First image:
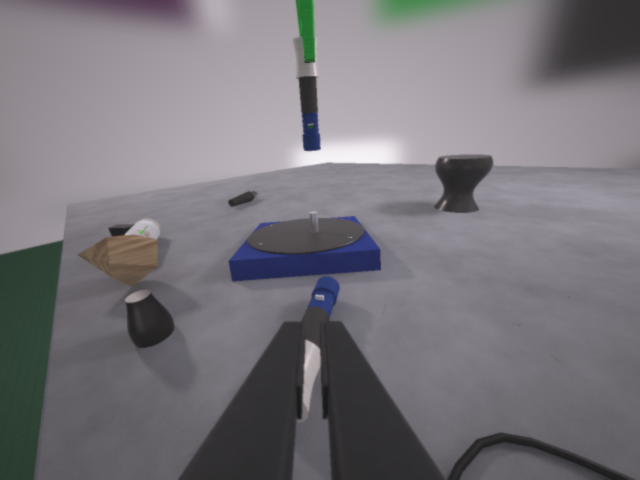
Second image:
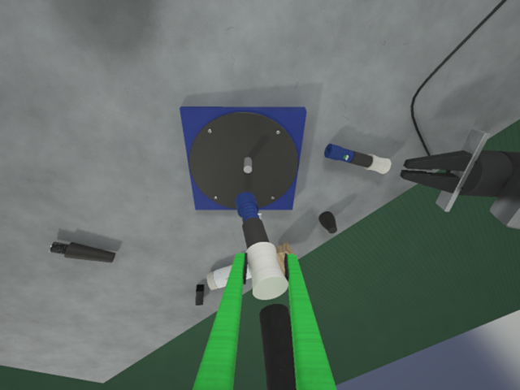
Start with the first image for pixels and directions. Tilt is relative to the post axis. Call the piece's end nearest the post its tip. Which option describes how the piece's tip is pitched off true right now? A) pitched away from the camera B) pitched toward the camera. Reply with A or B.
A
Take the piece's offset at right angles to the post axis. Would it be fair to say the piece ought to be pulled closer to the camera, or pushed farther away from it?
pulled
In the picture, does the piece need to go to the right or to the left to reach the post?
It needs to go to the left.
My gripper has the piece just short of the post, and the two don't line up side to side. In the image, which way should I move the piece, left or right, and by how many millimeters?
Left, 4.3 mm
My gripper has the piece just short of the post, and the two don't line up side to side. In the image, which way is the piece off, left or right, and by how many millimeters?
Right, 4.3 mm
